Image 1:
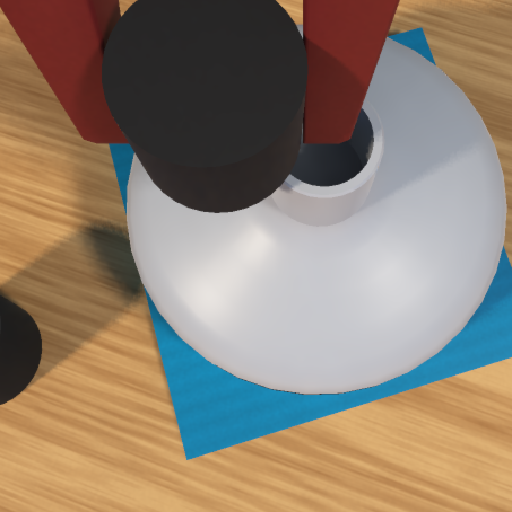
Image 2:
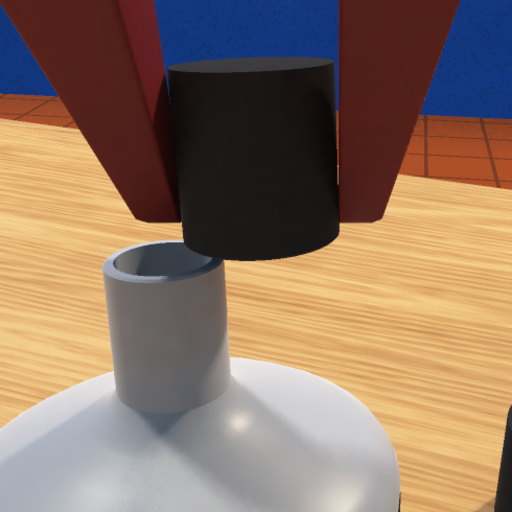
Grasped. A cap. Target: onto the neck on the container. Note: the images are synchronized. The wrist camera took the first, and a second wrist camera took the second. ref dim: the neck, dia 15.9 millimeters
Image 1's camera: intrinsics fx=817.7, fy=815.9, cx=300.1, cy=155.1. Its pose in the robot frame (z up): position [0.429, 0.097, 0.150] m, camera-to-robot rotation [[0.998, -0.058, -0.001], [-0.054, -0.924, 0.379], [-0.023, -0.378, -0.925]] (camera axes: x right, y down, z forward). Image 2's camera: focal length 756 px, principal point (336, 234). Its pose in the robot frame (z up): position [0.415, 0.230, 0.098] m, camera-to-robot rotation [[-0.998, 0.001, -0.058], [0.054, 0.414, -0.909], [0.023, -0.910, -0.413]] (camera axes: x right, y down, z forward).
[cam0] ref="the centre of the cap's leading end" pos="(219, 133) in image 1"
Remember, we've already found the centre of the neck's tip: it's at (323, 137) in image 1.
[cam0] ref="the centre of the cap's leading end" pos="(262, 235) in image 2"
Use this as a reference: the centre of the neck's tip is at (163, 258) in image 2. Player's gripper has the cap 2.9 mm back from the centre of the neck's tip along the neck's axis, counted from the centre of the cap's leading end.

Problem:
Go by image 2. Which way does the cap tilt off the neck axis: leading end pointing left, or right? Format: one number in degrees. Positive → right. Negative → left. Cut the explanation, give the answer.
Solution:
1.1
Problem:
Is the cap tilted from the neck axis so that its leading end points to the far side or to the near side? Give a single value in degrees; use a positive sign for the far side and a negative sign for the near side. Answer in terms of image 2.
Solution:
-0.9
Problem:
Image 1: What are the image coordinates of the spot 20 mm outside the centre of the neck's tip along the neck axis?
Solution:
(330, 81)
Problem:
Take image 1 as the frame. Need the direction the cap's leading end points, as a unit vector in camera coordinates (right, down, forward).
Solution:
[-0.03, 0.27, 0.96]
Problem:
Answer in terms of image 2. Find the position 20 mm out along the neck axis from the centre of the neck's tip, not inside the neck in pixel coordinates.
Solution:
(150, 107)
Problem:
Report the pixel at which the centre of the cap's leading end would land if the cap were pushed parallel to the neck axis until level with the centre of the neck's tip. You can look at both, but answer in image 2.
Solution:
(263, 256)
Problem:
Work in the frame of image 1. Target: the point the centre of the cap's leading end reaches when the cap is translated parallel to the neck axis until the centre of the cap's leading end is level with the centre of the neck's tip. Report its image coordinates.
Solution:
(221, 140)
